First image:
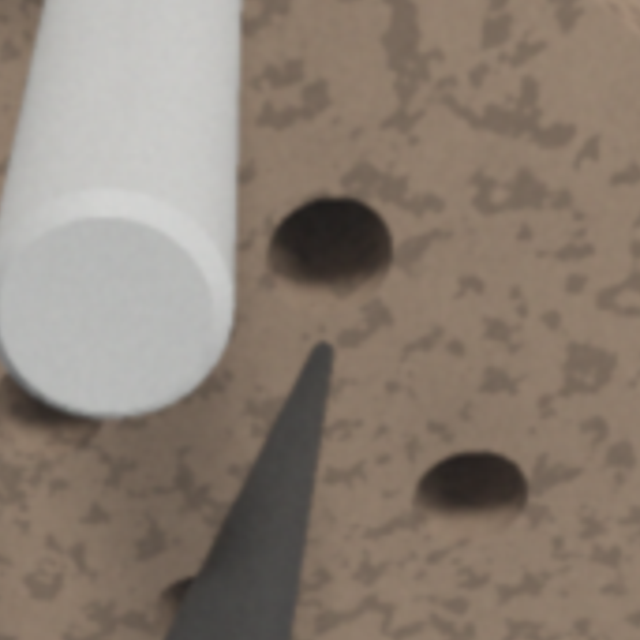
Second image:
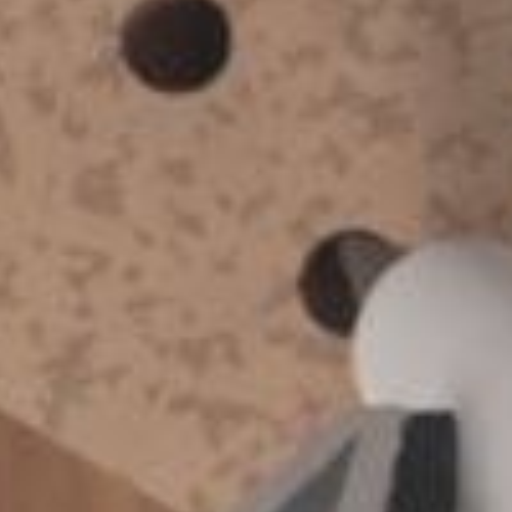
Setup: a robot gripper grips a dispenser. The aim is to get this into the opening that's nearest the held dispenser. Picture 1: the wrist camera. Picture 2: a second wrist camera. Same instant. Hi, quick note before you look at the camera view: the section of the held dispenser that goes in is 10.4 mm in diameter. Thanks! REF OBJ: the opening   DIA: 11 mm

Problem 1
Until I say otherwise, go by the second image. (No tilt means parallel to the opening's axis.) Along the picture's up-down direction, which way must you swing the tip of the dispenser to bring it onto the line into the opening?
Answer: Downward

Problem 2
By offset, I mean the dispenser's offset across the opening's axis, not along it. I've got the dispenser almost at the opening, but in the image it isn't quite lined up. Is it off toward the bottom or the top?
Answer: top

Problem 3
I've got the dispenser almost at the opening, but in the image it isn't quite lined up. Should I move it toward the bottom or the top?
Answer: bottom

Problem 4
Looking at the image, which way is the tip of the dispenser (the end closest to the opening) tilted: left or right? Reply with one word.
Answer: left
